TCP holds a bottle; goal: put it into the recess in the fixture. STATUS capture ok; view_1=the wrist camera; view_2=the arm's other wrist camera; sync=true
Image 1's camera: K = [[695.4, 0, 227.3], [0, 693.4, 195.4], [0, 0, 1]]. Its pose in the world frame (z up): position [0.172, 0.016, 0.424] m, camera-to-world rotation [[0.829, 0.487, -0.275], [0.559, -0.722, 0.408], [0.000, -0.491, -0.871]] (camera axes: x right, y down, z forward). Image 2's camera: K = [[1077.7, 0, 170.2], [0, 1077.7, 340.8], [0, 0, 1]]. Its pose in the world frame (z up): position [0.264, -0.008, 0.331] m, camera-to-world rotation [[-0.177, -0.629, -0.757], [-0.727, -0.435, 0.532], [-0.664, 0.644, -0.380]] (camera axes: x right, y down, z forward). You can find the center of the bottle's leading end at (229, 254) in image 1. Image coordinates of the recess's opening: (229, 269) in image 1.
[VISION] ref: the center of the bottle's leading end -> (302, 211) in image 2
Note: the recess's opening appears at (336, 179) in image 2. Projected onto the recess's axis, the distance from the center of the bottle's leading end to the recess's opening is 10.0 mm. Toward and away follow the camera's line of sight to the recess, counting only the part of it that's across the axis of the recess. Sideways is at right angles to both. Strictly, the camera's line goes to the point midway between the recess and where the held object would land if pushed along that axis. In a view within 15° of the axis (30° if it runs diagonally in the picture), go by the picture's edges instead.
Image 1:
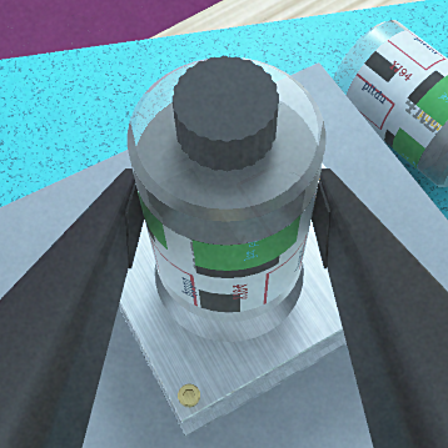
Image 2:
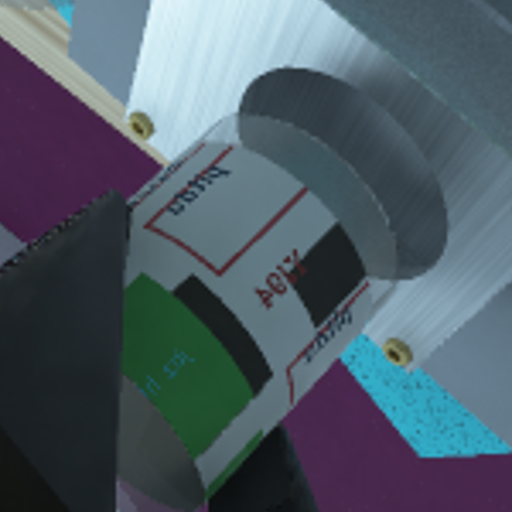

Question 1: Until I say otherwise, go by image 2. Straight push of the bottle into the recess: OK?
Yes. It's lined up and straight, so push it straight in.
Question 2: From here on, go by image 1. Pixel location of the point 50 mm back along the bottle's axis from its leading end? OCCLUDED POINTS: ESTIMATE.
(227, 173)
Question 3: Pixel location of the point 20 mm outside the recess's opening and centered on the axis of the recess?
(229, 243)
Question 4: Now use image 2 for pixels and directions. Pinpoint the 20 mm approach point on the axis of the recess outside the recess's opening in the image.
(271, 243)
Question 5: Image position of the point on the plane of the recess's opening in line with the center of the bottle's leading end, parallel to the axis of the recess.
(334, 180)
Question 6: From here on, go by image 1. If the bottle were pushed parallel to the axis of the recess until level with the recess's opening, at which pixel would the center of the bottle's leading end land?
(229, 266)
